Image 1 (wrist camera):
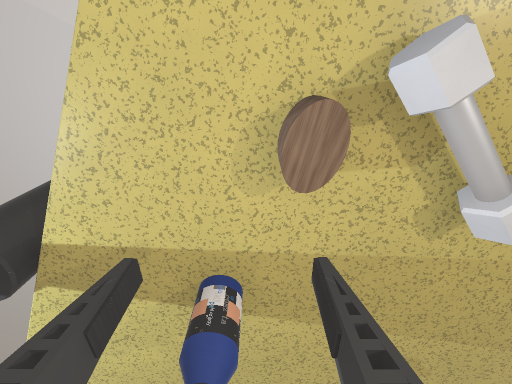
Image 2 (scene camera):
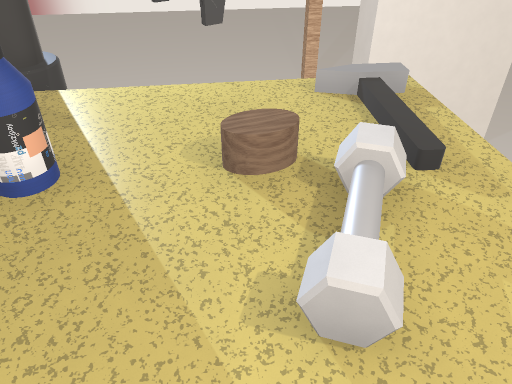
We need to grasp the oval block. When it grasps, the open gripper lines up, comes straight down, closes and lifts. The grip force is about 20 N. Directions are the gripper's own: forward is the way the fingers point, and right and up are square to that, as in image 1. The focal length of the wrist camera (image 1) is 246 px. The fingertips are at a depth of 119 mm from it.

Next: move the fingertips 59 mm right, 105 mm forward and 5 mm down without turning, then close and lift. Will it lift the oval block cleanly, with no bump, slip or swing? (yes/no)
no
